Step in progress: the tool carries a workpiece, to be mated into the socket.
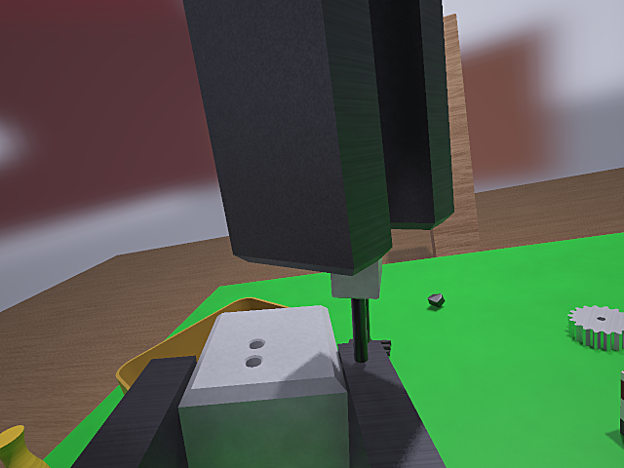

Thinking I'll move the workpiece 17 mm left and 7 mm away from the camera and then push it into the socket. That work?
No. Turn the workpiece 17° counterclockwise, as seen from its back end. Then make that move, and guide it straight in.

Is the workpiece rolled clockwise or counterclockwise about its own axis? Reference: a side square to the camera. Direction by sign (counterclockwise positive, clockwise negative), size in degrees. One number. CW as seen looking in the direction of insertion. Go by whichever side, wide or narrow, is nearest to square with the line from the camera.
-6

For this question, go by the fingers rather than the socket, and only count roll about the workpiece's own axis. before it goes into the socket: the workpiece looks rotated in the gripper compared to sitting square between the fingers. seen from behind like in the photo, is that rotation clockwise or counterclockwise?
counterclockwise
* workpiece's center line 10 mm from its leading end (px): x=359, y=286
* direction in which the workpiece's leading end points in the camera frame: [0.07, 0.97, 0.22]
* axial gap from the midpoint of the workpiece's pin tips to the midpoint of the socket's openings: 4 mm
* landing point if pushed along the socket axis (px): x=362, y=369
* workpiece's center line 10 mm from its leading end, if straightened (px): x=361, y=287
